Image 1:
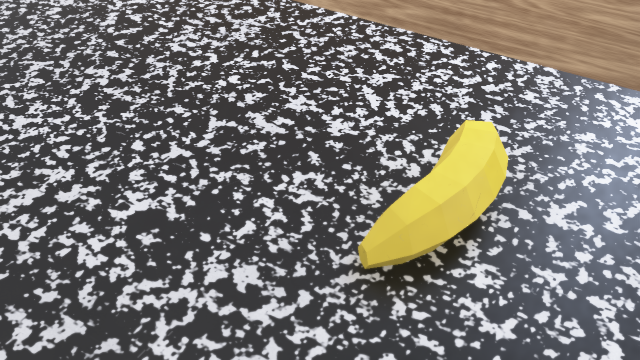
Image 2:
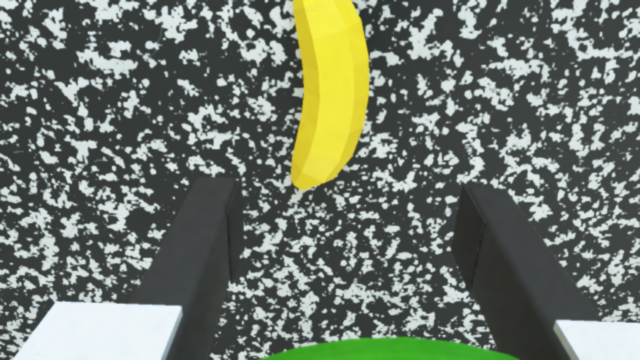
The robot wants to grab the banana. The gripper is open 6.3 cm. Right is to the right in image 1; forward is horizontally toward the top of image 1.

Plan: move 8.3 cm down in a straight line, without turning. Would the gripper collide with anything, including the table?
No
